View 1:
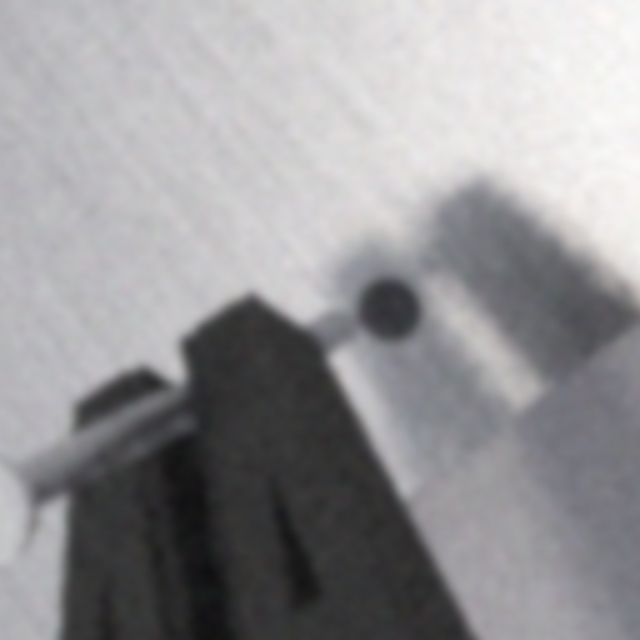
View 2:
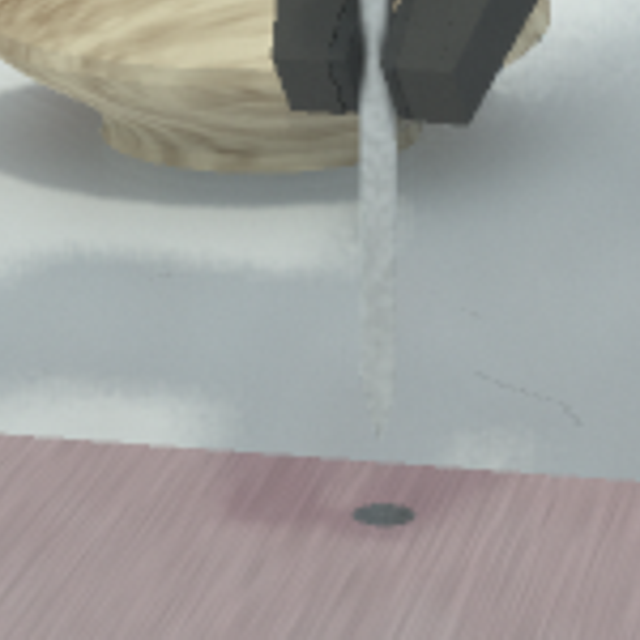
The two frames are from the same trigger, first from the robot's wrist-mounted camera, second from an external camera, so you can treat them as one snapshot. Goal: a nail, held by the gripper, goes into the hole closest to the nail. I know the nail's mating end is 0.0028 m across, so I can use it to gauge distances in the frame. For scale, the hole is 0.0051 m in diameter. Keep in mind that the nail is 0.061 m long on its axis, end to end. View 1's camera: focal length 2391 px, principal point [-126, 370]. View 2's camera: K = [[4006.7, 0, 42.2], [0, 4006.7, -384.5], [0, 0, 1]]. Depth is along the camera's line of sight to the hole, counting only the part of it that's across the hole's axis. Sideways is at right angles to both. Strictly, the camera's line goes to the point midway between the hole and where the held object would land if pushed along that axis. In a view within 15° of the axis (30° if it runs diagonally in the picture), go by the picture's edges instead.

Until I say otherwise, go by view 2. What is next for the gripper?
It's lined up and straight, so guide it straight in.
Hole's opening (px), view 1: [389, 310]
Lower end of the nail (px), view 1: [358, 317]
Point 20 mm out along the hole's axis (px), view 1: [296, 357]
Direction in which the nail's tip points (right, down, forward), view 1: [0.51, -0.19, 0.84]
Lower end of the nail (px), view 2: [379, 440]
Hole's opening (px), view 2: [384, 515]
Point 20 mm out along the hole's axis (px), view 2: [381, 273]
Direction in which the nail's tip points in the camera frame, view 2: [0.02, 0.99, 0.13]
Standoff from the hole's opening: 6.4 mm
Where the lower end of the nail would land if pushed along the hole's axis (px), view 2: [380, 517]
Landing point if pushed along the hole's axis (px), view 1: [386, 303]
